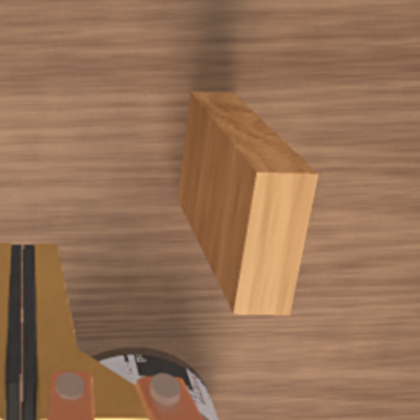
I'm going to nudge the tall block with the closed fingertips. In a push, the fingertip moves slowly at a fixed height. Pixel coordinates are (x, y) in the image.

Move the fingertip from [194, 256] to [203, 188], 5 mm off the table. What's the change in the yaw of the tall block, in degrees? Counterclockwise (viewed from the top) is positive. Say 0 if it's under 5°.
0
